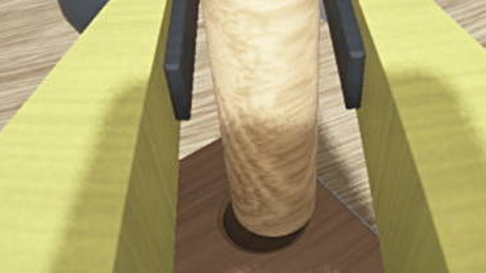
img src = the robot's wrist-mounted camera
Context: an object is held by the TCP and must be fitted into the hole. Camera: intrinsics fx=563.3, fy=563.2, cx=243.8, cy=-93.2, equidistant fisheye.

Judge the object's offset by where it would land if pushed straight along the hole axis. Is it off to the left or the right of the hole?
right
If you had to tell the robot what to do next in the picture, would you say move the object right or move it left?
I'd say move it left.
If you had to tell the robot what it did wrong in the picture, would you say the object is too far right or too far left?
I'd say it's too far right.
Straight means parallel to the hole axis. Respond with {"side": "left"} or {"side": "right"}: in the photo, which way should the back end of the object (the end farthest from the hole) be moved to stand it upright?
{"side": "left"}
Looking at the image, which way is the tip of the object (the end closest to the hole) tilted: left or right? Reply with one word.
left
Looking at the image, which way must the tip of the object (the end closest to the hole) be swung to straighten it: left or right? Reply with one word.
right
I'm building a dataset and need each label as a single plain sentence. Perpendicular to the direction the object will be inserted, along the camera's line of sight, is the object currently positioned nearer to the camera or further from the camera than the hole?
It is positioned further from the camera.
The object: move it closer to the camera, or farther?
Closer
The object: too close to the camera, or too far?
Too far
